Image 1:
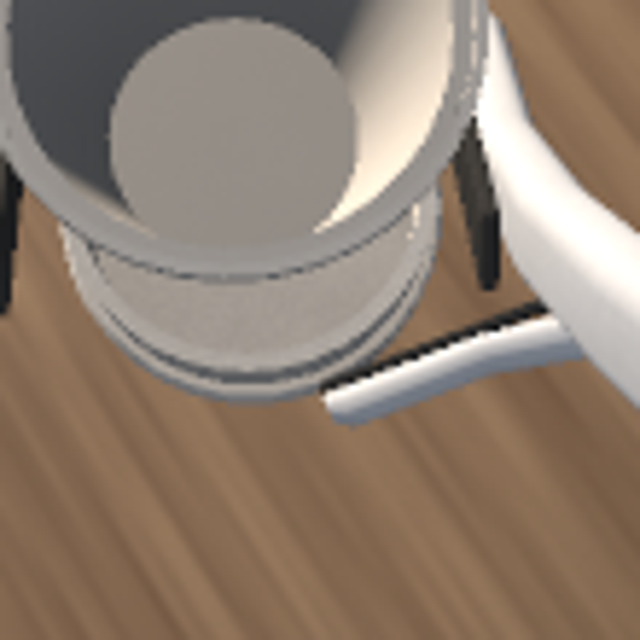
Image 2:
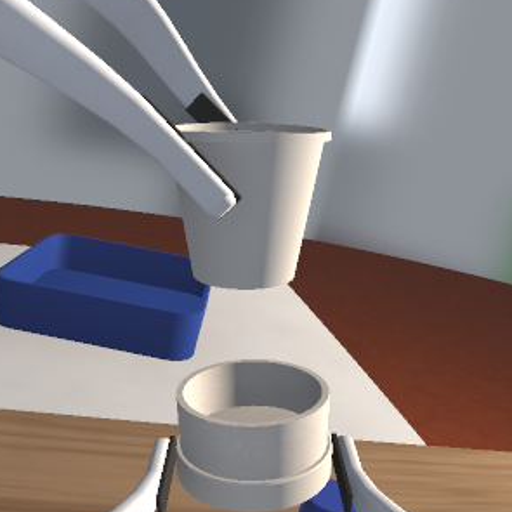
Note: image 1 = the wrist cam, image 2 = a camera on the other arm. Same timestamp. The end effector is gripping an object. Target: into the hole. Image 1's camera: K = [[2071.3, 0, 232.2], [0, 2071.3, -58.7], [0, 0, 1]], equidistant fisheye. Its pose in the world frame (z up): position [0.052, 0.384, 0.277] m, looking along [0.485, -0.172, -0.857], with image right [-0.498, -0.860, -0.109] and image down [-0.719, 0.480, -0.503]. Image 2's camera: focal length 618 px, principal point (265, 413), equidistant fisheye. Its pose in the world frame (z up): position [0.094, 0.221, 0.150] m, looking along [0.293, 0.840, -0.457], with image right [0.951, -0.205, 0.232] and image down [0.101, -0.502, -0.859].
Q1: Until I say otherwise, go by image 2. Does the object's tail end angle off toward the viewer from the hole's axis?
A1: Yes

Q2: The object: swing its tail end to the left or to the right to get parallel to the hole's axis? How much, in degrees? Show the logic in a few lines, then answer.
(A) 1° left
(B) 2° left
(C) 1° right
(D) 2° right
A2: Leading end at (243, 273)
30 mm back along its center line: (246, 148)
If it were straight, that would be at (242, 148)
The difference has a component of 4.0 px to the right
At about 4.44 px/mm, that's 4.0 / 4.44 = 0.9 mm
Its tail end leans asin(0.9 / 30) = 2° that way, so its leading end points to the left
So: B

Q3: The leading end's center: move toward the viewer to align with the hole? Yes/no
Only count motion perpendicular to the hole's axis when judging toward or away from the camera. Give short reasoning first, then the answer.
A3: Leading end at (243, 273), hole at (252, 389)
Gap along the axis ≈ 30.3 mm
Pushed straight in, it lands at (245, 387)
Its miss has a component of 1.8 px away from the viewer
Scale that way ≈ 1.69 px/mm
Offset = 1.8 / 1.69 = 1.1 mm
So: Yes
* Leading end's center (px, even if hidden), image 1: (234, 140)
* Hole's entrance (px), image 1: (247, 181)
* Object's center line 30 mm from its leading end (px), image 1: (230, 41)
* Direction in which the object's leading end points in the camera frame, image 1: [0.01, 0.34, 0.94]
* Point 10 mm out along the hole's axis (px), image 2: (252, 353)
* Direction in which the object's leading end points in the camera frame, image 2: [-0.03, 0.86, 0.50]
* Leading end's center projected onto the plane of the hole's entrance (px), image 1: (243, 201)
